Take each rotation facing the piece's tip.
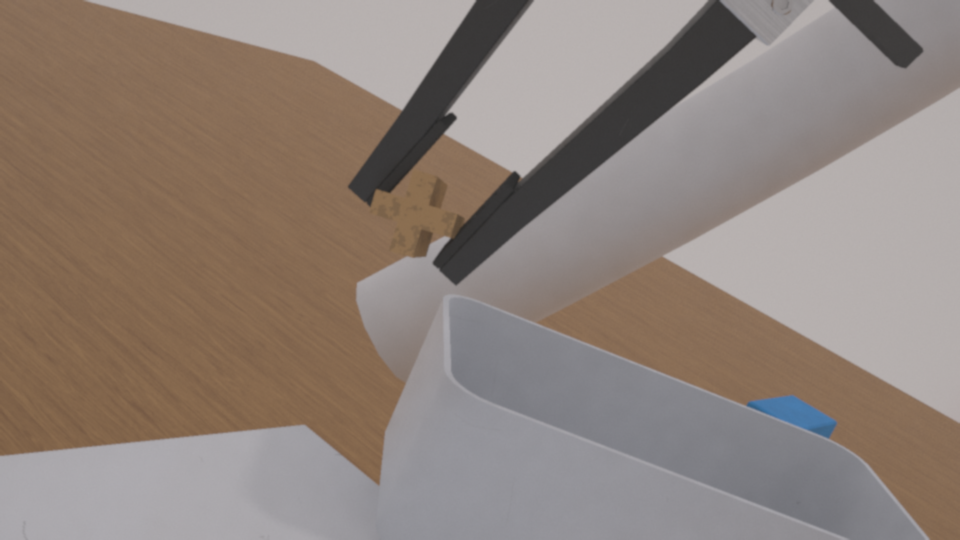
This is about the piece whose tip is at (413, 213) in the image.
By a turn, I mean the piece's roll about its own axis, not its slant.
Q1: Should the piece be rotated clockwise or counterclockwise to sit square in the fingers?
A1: clockwise

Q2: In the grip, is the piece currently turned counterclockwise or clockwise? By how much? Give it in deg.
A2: counterclockwise, 26°
